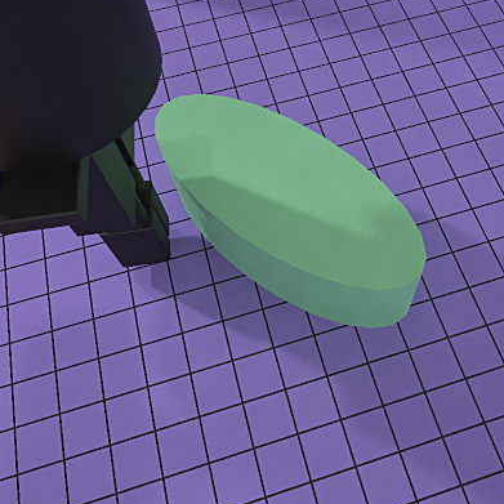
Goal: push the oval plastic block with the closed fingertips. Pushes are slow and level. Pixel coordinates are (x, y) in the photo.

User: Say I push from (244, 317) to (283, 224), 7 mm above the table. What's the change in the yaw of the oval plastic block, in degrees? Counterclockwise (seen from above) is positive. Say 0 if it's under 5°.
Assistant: 0
